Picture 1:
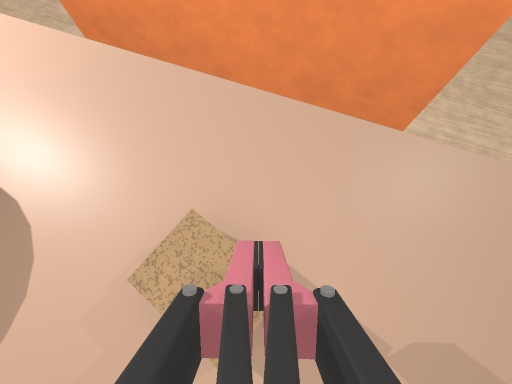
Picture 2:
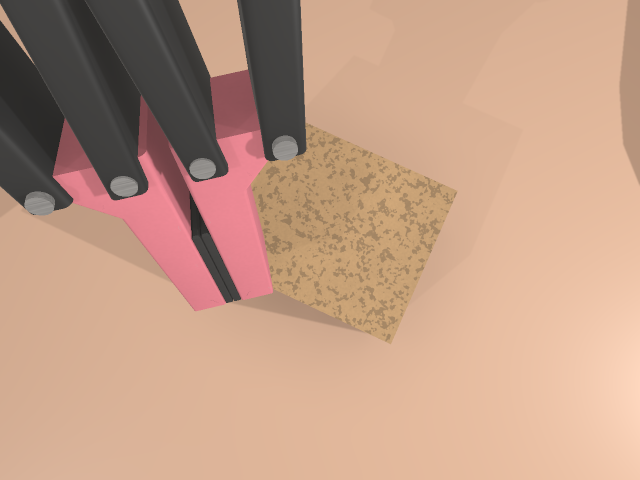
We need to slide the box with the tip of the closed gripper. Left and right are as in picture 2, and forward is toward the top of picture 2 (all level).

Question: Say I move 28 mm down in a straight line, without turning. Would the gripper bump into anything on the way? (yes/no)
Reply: yes
